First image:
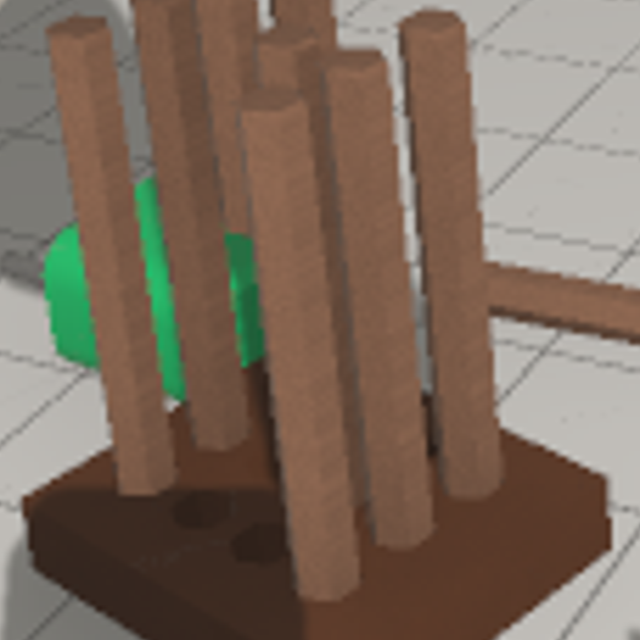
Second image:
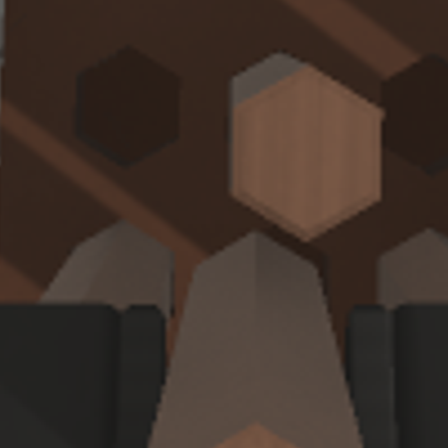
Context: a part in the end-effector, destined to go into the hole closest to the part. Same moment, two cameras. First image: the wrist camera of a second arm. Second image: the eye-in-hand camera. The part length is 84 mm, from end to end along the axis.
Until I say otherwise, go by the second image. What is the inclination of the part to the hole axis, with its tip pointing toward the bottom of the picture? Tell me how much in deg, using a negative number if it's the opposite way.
0
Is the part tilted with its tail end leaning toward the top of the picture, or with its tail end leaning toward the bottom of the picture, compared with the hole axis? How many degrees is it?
0°
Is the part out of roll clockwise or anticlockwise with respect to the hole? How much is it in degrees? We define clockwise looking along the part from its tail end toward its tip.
1° anticlockwise
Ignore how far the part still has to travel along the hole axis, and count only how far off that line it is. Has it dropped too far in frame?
No
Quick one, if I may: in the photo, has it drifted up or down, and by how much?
Up, 2.8 mm
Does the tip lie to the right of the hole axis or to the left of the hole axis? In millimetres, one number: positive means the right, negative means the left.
-2.1
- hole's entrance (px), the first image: (278, 462)
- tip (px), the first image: (253, 223)
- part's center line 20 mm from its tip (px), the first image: (236, 95)
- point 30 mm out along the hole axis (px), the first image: (255, 285)
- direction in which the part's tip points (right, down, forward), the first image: [0.07, 0.92, 0.38]
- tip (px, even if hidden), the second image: (255, 302)
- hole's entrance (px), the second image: (276, 287)
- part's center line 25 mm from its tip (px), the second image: (255, 349)
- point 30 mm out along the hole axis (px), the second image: (284, 331)
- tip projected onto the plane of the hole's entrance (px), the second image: (250, 251)
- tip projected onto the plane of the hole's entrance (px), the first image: (281, 448)
